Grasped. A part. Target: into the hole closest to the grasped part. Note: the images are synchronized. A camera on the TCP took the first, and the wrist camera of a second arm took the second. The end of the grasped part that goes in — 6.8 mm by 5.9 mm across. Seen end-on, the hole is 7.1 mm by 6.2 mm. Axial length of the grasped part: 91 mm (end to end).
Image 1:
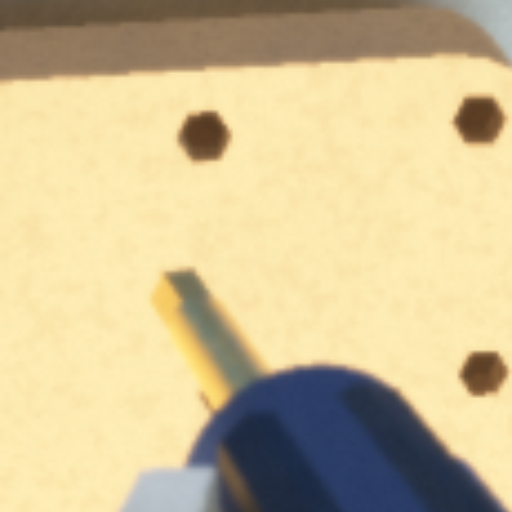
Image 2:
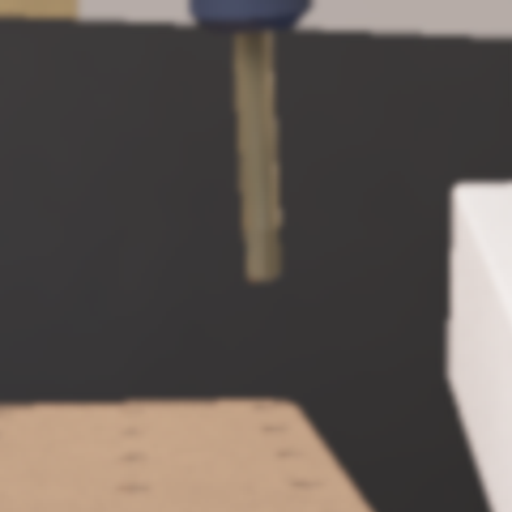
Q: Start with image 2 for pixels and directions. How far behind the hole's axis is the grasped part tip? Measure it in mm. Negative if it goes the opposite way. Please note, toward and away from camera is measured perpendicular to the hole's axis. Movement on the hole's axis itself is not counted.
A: 4

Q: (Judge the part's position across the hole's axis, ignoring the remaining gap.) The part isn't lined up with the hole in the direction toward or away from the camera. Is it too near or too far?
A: Too far
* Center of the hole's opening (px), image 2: (307, 484)
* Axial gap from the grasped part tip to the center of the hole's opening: 40 mm
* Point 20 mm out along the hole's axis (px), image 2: (306, 382)
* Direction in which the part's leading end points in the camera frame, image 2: [0.07, 0.96, 0.28]

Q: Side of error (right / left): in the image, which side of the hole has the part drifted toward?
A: Left
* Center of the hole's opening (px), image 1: (204, 137)
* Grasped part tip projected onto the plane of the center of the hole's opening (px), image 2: (267, 481)
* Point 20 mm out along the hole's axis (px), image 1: (208, 177)
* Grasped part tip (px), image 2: (264, 276)
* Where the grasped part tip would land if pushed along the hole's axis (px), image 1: (174, 197)
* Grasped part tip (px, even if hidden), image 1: (179, 294)
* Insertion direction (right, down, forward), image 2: [0.02, 1.00, 0.08]

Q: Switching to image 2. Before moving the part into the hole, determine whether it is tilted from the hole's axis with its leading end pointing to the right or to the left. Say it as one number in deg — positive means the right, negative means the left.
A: 1.7

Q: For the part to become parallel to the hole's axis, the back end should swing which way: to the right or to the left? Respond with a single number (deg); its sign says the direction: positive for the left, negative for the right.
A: -1.7

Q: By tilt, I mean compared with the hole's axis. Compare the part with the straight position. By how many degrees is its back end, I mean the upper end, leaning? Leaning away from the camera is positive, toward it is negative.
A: -11.9°

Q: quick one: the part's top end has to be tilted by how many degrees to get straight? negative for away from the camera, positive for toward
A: -11.9°
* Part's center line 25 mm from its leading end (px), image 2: (257, 150)
